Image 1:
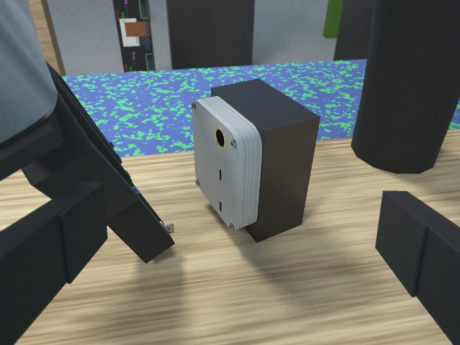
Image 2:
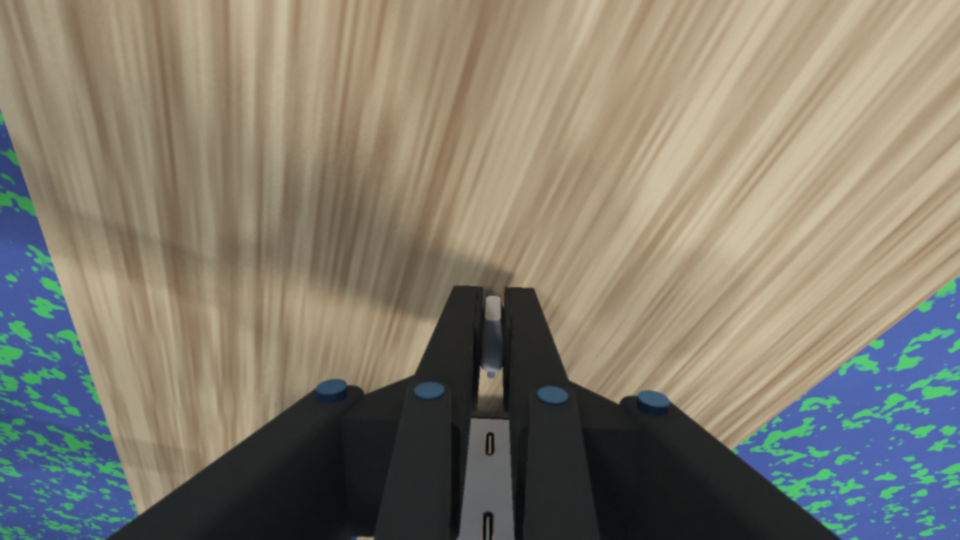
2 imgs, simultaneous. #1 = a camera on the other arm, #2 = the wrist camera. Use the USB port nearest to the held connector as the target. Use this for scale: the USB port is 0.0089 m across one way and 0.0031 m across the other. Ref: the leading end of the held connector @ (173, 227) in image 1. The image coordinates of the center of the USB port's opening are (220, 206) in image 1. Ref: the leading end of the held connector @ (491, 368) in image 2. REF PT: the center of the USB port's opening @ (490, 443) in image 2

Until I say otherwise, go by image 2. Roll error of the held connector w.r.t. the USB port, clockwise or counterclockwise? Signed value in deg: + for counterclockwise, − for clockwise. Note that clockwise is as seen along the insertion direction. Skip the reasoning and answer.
0

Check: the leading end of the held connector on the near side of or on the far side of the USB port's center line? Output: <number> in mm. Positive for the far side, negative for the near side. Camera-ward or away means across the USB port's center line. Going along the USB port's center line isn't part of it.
+4.0

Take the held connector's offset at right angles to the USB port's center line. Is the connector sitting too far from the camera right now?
Yes

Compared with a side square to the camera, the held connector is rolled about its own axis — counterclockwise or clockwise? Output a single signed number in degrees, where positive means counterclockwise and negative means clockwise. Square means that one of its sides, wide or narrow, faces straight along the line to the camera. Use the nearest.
0

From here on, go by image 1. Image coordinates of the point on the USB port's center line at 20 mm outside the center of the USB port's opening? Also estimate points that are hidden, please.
(193, 215)

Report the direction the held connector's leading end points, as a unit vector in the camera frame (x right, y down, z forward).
[0.88, -0.27, 0.39]

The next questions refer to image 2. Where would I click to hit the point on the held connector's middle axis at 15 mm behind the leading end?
(492, 333)

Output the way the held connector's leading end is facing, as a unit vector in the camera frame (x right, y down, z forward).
[0.00, 0.80, 0.61]

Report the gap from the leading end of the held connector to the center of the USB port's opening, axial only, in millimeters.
35.0

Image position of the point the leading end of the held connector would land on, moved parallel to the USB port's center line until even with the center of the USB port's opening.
(489, 433)

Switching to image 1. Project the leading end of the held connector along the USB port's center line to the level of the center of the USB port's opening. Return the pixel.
(220, 211)
